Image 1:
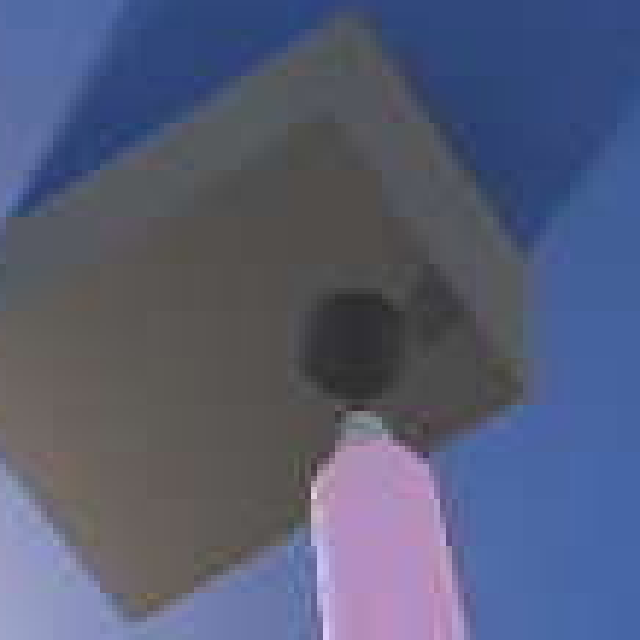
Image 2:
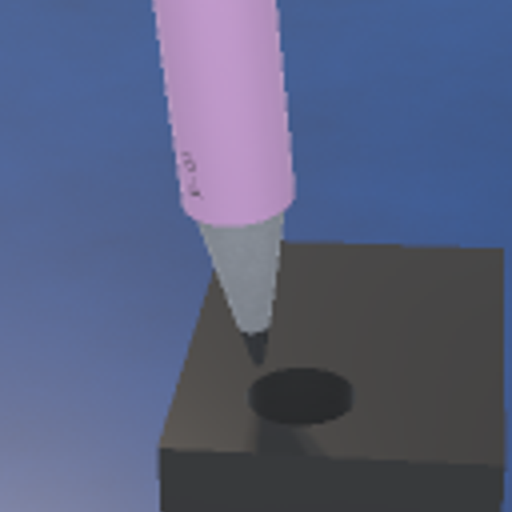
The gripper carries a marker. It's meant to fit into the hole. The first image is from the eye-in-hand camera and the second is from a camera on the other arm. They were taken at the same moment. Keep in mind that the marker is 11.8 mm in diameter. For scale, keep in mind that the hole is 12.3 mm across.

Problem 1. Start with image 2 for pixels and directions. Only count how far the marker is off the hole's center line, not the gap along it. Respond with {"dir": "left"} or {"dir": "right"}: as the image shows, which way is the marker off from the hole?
{"dir": "left"}

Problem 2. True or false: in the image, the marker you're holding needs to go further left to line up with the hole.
False

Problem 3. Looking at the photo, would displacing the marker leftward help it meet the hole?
No

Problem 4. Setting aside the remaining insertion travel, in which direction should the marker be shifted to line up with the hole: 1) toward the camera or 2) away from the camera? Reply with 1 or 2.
1

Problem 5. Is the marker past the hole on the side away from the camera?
Yes

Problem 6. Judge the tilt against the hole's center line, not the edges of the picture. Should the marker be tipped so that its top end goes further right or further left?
right

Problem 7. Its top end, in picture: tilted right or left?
left

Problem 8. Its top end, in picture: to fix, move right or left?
right

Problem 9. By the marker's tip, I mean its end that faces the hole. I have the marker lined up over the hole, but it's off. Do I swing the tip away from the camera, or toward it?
Toward the camera.

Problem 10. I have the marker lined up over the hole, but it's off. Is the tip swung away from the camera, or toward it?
Away from the camera.

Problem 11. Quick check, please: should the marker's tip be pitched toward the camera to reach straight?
Yes
